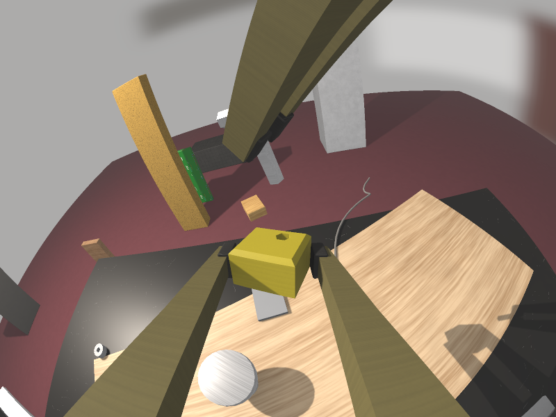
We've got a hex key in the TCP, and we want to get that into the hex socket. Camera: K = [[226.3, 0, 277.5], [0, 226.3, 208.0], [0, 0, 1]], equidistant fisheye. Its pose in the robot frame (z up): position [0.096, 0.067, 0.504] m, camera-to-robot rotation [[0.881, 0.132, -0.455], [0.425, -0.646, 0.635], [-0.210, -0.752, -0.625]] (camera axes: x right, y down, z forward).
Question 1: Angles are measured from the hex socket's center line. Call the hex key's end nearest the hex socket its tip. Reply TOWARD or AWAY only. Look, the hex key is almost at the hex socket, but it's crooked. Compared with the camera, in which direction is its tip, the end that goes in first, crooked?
AWAY
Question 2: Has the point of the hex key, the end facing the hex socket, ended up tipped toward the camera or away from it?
Away from it
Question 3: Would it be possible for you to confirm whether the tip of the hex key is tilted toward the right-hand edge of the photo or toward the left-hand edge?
It is tilted toward the right-hand edge.
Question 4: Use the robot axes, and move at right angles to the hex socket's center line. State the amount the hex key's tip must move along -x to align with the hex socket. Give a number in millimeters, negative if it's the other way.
0.4
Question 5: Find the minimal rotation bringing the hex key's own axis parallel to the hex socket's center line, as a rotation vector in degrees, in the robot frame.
[-26, 5, -2]
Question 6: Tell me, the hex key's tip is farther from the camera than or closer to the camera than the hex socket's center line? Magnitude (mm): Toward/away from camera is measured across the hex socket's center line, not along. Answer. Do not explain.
closer, 4.2 mm
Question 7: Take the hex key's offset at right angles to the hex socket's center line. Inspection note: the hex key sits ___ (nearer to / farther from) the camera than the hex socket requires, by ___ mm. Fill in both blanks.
Nearer to, 4.2 mm
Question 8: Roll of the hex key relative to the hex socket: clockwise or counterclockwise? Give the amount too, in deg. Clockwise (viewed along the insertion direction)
Hard to tell from this view: probably between 5° clockwise and 23° counterclockwise. A closer look or another angle would help.
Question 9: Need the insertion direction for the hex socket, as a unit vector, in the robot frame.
[0.00, -0.36, -0.93]
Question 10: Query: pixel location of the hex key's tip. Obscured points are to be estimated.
(276, 180)
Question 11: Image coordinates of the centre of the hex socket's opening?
(283, 236)
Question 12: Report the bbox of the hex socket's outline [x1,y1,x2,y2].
[275, 233, 290, 240]
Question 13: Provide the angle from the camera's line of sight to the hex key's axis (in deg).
57°
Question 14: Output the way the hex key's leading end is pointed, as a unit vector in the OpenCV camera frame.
[0.33, 0.70, 0.63]
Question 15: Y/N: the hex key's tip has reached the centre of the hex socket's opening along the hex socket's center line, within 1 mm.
no
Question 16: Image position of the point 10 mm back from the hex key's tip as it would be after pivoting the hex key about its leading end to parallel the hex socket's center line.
(275, 156)
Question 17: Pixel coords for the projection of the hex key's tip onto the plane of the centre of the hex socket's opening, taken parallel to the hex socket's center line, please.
(279, 240)
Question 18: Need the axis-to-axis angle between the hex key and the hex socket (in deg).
27°
